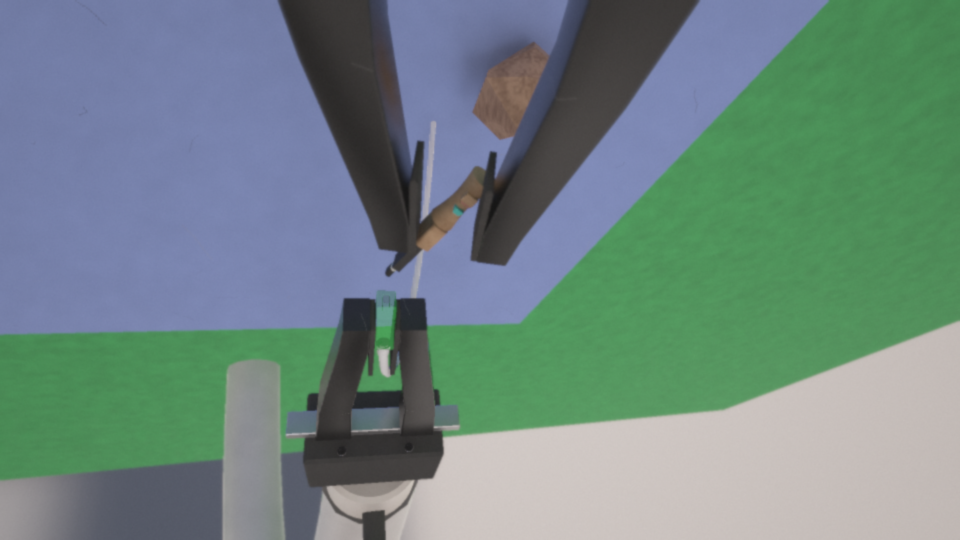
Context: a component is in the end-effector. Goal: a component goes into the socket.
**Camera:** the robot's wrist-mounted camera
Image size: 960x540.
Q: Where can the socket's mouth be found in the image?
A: [386, 298]
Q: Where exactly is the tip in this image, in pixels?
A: [388, 272]
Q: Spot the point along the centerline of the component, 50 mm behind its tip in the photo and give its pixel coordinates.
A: [483, 178]
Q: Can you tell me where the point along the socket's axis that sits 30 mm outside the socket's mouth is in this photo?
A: [390, 231]
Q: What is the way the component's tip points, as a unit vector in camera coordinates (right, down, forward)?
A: [-0.65, 0.56, 0.52]
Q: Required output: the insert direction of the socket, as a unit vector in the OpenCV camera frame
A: [-0.16, 0.75, 0.64]
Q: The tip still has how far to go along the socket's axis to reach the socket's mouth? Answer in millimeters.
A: 13 mm
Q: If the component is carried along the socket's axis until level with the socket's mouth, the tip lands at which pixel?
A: [386, 298]
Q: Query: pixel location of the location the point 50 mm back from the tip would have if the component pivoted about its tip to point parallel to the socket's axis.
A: [396, 140]
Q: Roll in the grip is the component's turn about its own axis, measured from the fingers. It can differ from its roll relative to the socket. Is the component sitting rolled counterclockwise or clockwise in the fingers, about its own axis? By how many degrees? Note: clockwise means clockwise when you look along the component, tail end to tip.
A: Hard to tell from this view: probably between 11.0° clockwise and 18.0° counterclockwise. I'd look again from closer, or from another side.
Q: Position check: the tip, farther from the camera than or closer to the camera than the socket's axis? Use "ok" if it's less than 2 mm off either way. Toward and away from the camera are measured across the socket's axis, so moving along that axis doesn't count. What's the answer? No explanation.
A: ok
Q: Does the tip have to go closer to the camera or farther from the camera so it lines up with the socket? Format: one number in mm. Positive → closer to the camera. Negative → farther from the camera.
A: 0
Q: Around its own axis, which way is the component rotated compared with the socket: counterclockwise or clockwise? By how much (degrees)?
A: Can't tell exactly from this view: somewhere between 33.0° clockwise and 4.0° clockwise. A closer look or another angle would help.
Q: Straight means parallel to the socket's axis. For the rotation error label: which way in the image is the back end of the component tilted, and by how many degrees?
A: Right, 31.3°
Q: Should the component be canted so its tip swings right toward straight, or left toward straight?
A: Right
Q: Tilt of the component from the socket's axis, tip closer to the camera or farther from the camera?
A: farther
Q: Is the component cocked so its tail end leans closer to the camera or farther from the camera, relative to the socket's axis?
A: closer
